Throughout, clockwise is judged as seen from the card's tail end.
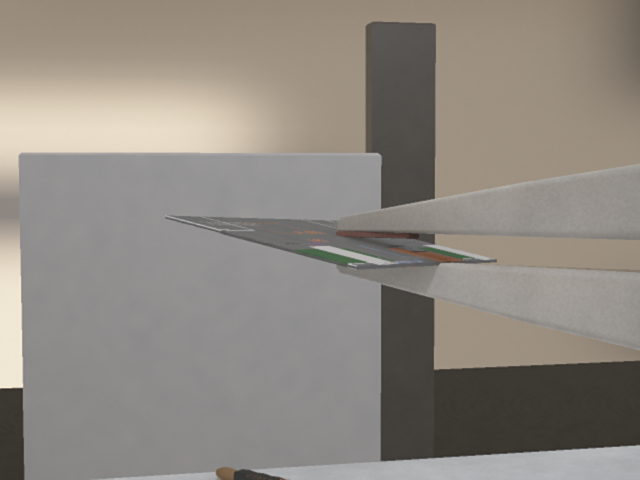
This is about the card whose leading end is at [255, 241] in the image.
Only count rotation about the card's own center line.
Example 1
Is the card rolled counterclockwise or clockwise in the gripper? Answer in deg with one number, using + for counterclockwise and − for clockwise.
+11
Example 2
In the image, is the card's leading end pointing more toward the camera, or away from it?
toward
